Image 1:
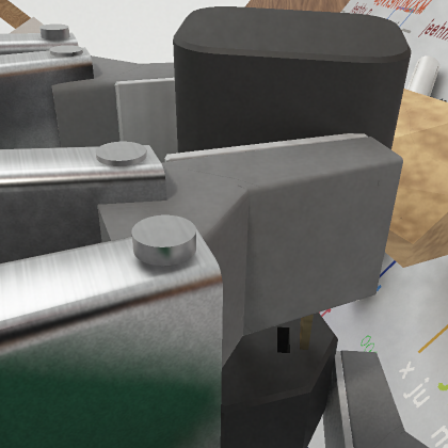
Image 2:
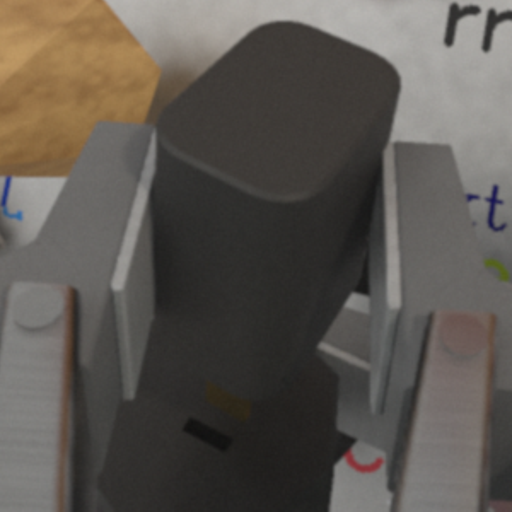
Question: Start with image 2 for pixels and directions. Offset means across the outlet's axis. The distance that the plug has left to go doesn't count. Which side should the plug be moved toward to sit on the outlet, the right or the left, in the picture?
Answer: left

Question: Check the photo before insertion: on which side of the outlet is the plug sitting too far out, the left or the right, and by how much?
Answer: The right, 2.8 mm

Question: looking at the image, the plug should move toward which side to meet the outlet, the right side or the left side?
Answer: the left side

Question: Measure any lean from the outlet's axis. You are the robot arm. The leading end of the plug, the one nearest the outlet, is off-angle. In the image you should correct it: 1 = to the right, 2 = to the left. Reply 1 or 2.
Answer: 1

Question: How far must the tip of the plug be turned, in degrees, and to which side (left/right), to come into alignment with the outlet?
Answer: 3 degrees, right

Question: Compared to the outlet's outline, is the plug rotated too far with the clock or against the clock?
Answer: with

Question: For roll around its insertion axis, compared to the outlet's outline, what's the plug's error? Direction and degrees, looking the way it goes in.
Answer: Clockwise 2°

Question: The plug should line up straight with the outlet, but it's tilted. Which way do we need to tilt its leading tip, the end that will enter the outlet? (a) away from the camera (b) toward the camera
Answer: b

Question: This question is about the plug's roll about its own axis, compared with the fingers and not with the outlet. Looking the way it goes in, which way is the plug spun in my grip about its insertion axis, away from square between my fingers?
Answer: Clockwise

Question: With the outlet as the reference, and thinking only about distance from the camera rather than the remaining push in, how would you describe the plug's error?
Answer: Further from the camera than the target
